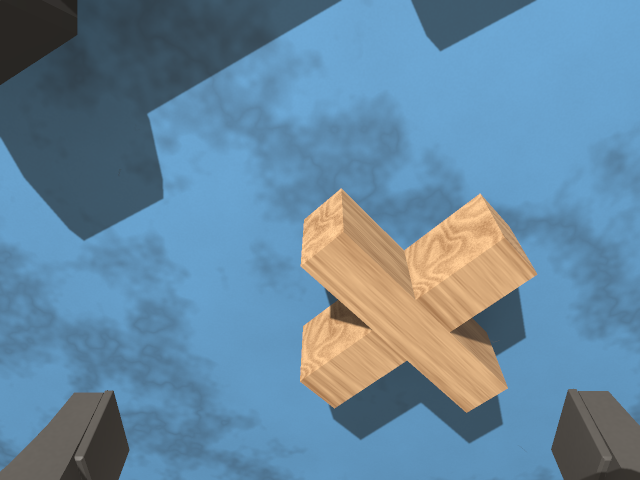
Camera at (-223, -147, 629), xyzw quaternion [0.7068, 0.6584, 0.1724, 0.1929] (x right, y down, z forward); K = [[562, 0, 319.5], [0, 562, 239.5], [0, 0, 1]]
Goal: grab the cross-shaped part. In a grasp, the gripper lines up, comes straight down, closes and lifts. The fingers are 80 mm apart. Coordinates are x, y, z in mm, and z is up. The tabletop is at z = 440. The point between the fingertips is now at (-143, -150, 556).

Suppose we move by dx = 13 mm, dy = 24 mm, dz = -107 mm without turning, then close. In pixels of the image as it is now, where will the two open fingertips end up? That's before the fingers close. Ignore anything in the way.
(290, 211) and (513, 210)

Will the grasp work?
No.
